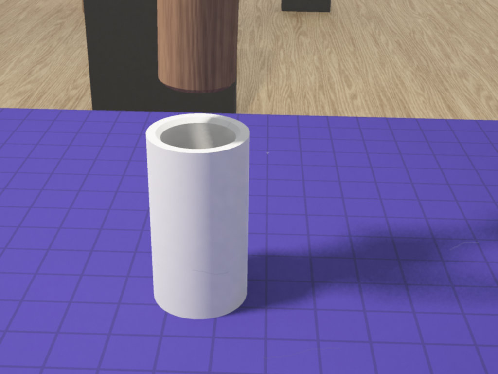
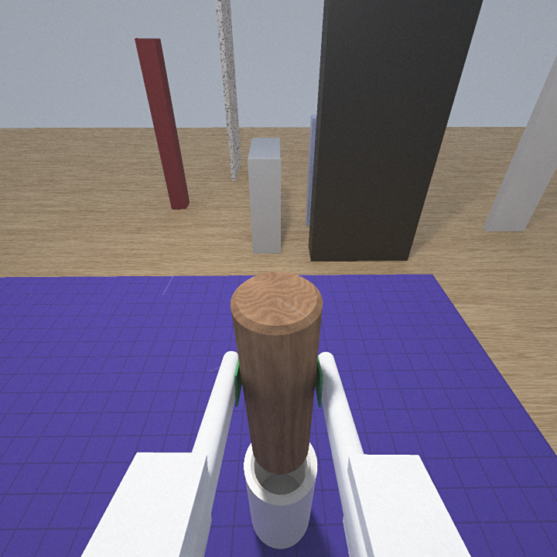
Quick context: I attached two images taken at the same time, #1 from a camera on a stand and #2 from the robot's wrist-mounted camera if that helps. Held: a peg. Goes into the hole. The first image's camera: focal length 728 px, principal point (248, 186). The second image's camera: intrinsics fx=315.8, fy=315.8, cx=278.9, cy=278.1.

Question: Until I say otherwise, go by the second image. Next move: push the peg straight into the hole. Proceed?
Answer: Yes. It's lined up and straight, so push it straight in.
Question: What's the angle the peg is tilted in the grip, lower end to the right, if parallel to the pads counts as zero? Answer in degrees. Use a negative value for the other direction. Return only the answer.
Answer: +1
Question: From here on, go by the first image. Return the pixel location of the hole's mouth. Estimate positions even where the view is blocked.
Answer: (198, 132)
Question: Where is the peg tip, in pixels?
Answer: (197, 81)
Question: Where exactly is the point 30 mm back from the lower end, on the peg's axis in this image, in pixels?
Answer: (198, 5)
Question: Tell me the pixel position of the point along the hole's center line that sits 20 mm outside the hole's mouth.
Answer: (197, 85)
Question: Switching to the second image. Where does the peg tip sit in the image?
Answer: (280, 444)
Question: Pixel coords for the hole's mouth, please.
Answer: (280, 462)
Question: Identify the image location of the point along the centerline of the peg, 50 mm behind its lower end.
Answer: (279, 392)
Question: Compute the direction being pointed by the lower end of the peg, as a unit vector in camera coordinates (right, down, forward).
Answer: [0.01, 0.79, 0.62]
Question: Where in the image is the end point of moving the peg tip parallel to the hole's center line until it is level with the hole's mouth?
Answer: (280, 462)
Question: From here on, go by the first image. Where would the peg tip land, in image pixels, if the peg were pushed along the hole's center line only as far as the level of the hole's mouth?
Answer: (198, 132)
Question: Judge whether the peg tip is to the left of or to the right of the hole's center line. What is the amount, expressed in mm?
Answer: 0 mm
